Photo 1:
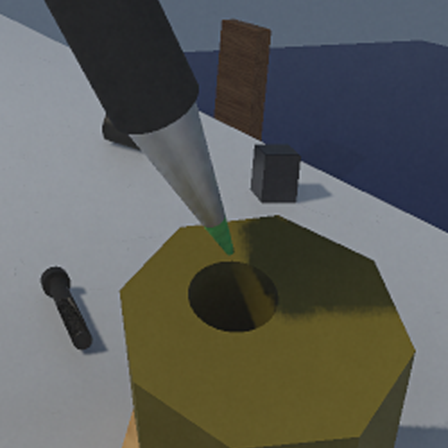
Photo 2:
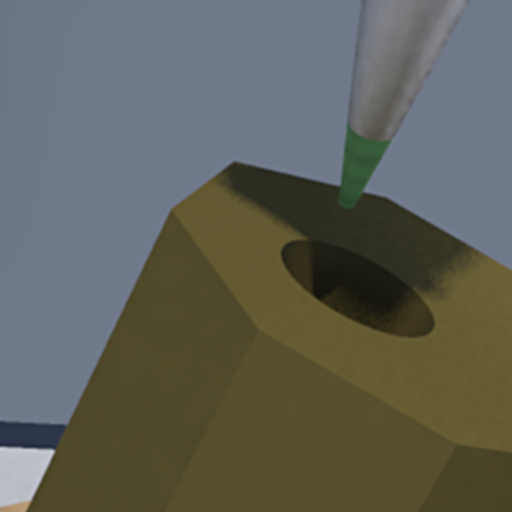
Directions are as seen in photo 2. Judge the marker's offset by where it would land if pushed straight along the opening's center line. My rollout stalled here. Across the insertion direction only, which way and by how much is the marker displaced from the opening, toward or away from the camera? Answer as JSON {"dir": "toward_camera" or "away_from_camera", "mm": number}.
{"dir": "away_from_camera", "mm": 1}
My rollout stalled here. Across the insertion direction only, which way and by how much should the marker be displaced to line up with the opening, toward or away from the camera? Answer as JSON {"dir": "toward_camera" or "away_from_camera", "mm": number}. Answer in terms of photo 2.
{"dir": "toward_camera", "mm": 1}
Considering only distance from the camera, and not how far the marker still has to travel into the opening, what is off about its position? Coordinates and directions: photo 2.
It is too far from the camera
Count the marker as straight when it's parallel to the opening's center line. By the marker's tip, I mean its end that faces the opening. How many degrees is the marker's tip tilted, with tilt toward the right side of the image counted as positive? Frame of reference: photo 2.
7.5°
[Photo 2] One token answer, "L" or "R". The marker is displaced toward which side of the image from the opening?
L
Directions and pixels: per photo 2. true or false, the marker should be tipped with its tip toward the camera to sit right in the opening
true
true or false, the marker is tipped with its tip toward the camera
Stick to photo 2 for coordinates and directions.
false
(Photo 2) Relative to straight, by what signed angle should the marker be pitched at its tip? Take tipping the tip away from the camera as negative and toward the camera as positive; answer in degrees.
+17.9°
